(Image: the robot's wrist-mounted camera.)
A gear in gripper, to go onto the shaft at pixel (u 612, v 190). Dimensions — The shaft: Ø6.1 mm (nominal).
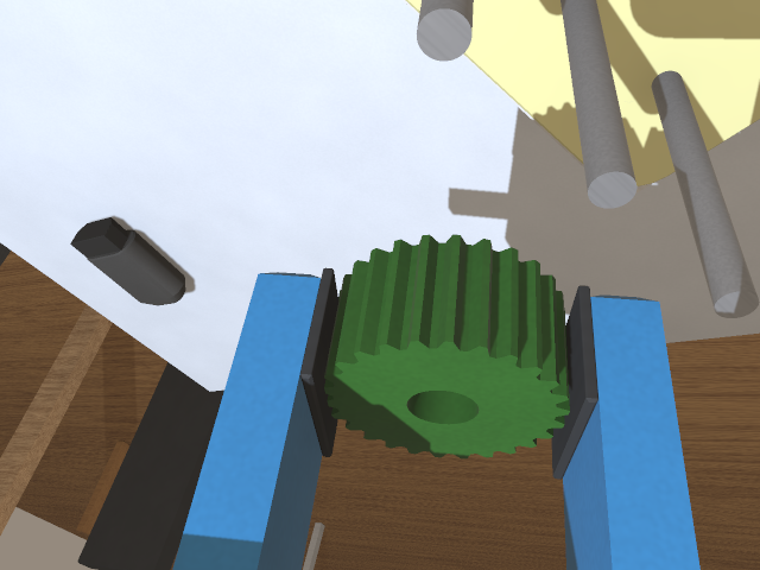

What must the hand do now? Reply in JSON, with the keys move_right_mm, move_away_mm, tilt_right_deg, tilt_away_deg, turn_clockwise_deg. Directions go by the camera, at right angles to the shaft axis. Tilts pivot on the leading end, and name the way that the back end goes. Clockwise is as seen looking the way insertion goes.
{"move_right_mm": 21.1, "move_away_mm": -4.6, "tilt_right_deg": 2, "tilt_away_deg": -5, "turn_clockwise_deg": 0}
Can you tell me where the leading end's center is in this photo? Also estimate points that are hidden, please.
(449, 308)
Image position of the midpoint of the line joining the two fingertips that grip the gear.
(450, 326)
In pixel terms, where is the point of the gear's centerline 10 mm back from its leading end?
(444, 377)
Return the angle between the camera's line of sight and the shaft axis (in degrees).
40°
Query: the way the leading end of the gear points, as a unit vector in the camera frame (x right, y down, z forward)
[0.11, -0.80, 0.59]
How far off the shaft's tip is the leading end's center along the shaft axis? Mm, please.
15.1 mm
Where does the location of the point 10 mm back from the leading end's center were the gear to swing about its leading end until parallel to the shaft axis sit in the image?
(446, 373)
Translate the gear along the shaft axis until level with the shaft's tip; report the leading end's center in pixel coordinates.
(454, 227)
